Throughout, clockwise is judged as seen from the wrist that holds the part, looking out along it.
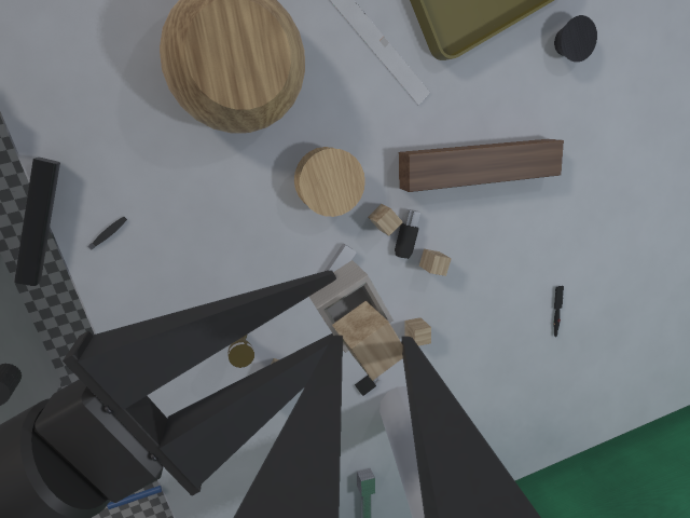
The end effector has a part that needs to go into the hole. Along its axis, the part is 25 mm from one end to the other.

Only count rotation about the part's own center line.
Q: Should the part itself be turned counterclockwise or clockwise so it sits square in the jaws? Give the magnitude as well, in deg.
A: 32° clockwise

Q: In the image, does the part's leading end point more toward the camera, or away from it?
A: away
